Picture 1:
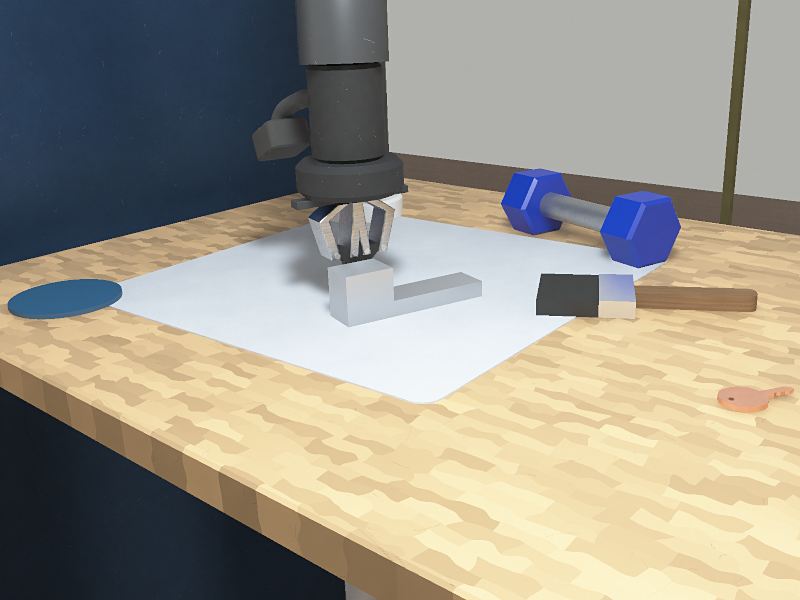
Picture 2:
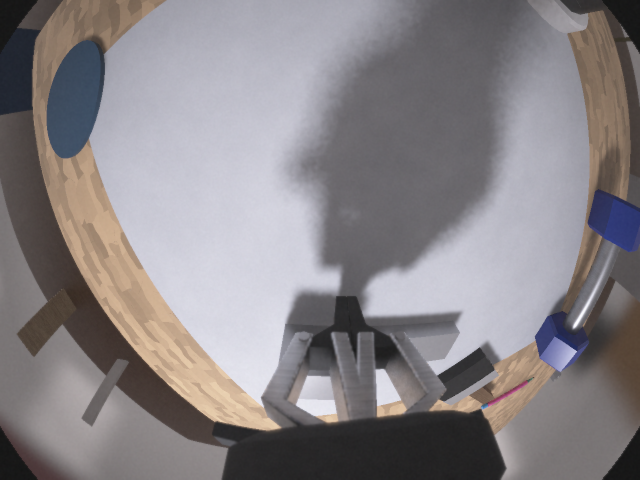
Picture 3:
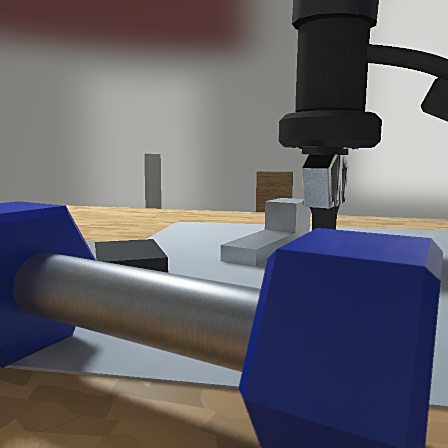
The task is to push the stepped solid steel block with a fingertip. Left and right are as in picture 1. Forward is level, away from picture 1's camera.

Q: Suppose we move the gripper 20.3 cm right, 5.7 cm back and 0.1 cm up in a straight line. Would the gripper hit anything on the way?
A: Yes.
